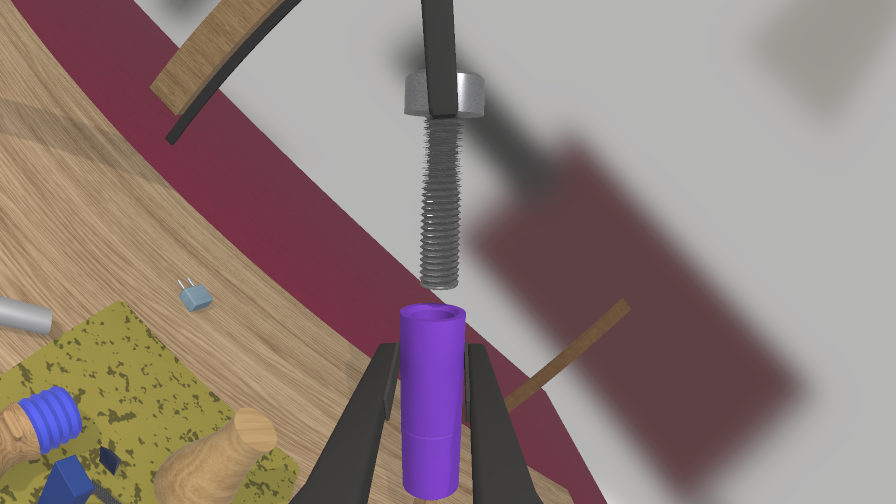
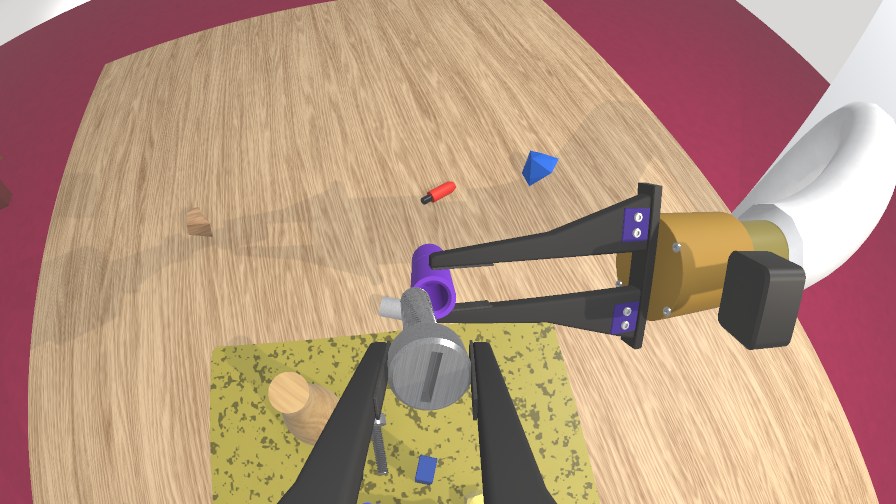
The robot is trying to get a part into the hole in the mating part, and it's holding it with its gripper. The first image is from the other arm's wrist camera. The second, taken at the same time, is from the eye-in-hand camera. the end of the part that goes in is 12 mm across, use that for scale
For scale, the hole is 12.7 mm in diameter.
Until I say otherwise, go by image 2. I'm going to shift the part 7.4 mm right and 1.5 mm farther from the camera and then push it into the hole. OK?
Not yet. Swing the part's tail end 4 deg left, pivoting on its leading end. Then make that move, and push it straight in.
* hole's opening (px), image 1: [432, 311]
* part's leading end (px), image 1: [439, 284]
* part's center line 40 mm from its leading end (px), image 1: [442, 150]
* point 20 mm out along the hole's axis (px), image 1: [434, 242]
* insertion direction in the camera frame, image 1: [-0.03, 0.99, 0.13]
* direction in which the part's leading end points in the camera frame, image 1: [-0.03, 0.98, 0.20]
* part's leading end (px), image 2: [415, 300]
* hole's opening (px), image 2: [433, 298]
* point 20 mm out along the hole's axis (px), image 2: [435, 316]
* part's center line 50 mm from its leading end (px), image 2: [426, 357]
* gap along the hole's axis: 6.3 mm
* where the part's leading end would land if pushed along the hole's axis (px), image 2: [415, 295]
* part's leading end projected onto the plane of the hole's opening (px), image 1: [438, 304]
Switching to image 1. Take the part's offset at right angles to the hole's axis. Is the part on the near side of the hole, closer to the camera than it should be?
No
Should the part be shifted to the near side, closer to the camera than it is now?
Yes
